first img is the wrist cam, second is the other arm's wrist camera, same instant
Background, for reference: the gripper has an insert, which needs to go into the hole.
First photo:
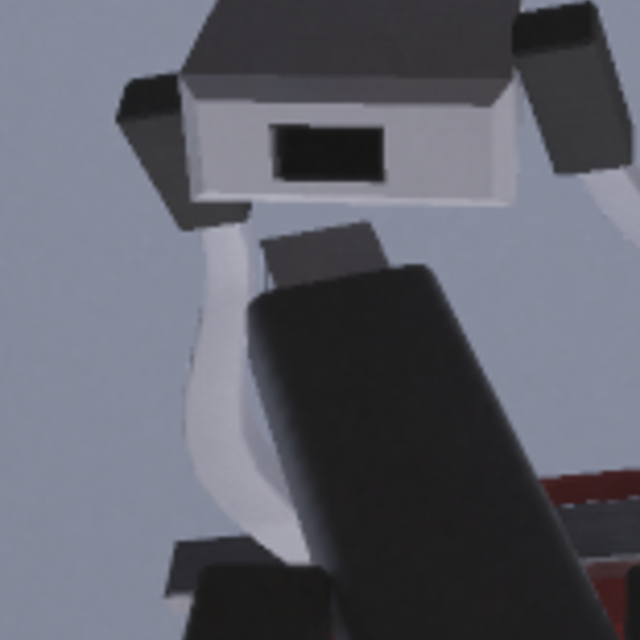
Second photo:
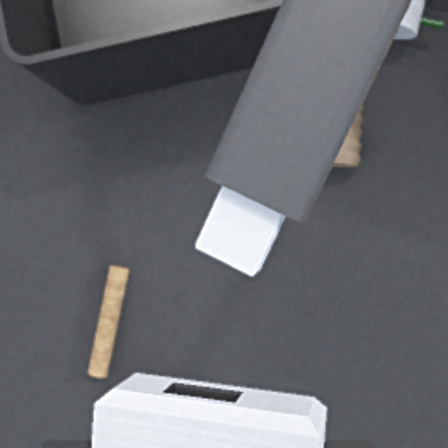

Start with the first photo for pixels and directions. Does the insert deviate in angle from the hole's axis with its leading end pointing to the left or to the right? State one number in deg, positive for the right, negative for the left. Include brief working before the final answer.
Leading end at (315, 252)
50 mm back along its center line: (465, 623)
If it were straight, that would be at (211, 619)
The difference has a component of 247.3 px to the right
At about 13.63 px/mm, that's 247.3 / 13.63 = 18.1 mm
Its rear end leans asin(18.1 / 50) = 21° that way, so its leading end points to the left
=> -21

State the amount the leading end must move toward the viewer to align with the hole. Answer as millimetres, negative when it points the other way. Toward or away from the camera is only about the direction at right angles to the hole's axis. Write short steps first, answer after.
The first photo: leading end at (315, 252), hole at (327, 153)
The second photo: leading end at (227, 260), hole at (203, 392)
Let g be the gap along the axis, d the offset away from the first photo's camera, and s the offset to the right in the first photo
s ≈ 1.7 mm
In the first photo it looks 9.7 mm out along the axis: 0.5 g + 0.87 d - 0.01 s = 9.7
In the second photo it looks 22.4 mm out along the axis: 0.96 g - 0.24 d - 0.13 s = 22.4
Solving: g = 23.0 mm, d = -2.1 mm
=> -2.1

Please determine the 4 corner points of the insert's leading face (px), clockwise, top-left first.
(260, 239), (366, 220), (368, 264), (264, 283)

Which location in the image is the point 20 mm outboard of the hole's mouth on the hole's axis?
(299, 248)

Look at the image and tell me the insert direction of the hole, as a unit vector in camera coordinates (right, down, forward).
[0.10, -0.43, 0.90]

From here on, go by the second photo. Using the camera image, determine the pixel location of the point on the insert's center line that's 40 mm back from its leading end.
(328, 42)

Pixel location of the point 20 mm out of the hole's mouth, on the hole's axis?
(211, 277)

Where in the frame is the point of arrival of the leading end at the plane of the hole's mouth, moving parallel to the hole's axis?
(217, 391)

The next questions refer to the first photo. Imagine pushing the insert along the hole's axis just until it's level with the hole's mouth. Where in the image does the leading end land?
(346, 142)
